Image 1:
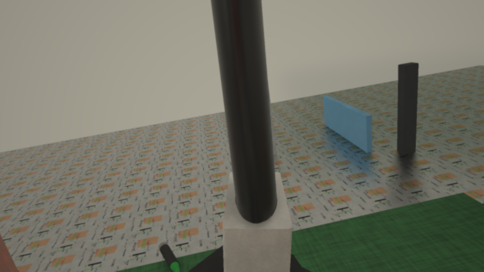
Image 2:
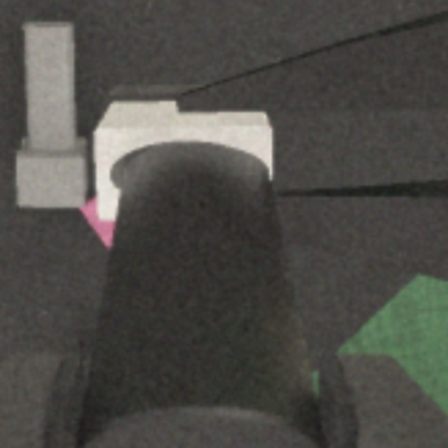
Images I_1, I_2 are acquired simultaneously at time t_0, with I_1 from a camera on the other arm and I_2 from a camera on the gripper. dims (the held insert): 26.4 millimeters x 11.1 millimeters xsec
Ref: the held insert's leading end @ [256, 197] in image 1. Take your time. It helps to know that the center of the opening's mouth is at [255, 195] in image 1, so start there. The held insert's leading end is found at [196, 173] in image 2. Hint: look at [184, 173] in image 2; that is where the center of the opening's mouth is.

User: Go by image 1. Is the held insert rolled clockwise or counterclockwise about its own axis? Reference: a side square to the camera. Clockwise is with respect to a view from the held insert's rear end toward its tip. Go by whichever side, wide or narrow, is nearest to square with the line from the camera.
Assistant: Clockwise
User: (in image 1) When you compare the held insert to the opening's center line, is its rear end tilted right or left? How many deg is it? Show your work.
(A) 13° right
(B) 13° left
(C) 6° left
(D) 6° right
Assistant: Tip at [256, 197]
30 mm back along its center line: [245, 89]
If it were straight, that would be at [257, 88]
The difference has a component of 12.3 px left
At about 4.09 px/mm, that's 12.3 / 4.09 = 3.0 mm
Its rear end leans asin(3.0 / 30) = 6° that way, so its tip points right
=> C
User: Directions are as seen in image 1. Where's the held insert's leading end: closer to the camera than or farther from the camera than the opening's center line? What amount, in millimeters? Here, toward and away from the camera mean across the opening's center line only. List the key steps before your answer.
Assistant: Tip at [256, 197], opening at [255, 195]
Gap along the axis ≈ 0.6 mm
Pushed straight in, it lands at [256, 199]
Its miss has a component of 3.9 px closer to the camera
Scale that way ≈ 1.77 px/mm
Offset = 3.9 / 1.77 = 2.2 mm
=> Closer, 2.2 mm
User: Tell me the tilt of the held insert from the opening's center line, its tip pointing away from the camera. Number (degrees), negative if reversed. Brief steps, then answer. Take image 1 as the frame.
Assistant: If it were straight, the held insert would be seen about 61° from end-on
It's seen about 61° from end-on
Its rear end leans 61 - 61 = 0°
=> 0
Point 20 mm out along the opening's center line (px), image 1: [256, 127]
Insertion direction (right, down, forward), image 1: [0.00, 0.95, 0.32]
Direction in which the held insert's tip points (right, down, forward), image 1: [0.10, 0.94, 0.32]
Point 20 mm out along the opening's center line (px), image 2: [182, 193]
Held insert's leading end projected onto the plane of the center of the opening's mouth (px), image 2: [196, 172]
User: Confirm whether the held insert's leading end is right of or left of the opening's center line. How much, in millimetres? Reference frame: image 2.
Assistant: Right, 2.2 mm
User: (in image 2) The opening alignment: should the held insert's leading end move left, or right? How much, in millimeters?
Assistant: Left, 2.2 mm
